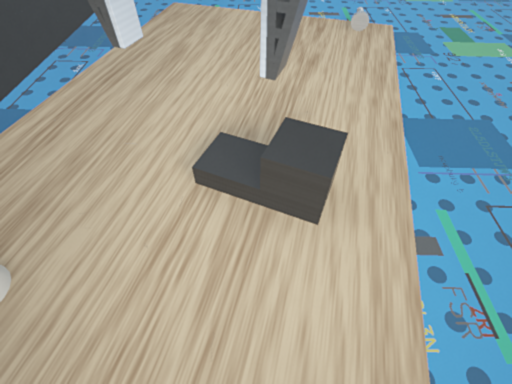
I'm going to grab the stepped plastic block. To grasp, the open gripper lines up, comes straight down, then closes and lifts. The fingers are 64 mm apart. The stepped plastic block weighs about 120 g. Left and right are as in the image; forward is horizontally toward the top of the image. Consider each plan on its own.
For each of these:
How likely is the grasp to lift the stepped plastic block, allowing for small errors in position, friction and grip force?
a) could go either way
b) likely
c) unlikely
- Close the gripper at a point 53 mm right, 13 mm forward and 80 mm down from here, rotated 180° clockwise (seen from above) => b
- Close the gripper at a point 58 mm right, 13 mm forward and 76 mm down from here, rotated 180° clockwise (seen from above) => b
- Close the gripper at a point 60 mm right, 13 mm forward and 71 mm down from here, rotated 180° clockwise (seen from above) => b
